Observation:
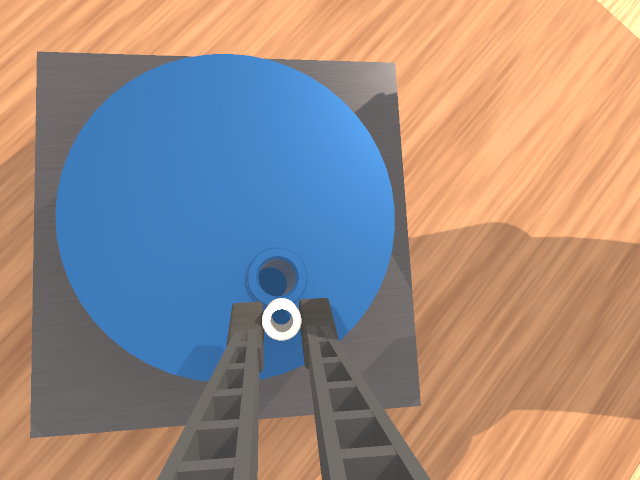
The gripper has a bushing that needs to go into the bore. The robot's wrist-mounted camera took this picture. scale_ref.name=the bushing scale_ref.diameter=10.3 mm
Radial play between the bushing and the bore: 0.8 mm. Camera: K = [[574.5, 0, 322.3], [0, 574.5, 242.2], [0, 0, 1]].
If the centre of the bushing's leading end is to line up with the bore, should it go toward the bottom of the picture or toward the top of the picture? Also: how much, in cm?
Up, 1.2 cm

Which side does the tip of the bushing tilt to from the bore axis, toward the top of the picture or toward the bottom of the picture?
Up

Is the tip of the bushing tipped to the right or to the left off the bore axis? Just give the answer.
Right

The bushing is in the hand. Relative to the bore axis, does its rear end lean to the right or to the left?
Left

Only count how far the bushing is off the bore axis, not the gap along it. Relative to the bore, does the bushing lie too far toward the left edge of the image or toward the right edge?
It lies too far toward the right edge.

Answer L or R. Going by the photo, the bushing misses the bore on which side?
R

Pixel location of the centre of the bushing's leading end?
(281, 314)

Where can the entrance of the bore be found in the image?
(277, 277)

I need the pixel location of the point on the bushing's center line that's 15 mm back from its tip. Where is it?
(281, 317)

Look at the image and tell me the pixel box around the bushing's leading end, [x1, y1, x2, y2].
[264, 298, 297, 331]

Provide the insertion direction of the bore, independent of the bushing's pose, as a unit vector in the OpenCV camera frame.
[-0.18, 0.15, 0.97]

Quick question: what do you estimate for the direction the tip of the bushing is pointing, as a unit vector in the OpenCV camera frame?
[-0.07, 0.07, 0.99]

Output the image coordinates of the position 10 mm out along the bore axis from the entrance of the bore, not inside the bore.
(280, 274)

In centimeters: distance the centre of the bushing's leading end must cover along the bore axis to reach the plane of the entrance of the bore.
Hard to tell when looking along the axis: about 0 to 1.5 cm. A side view would settle it.

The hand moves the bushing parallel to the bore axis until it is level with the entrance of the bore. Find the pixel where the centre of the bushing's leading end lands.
(281, 314)

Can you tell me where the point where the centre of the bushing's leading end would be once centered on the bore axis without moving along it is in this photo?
(277, 277)
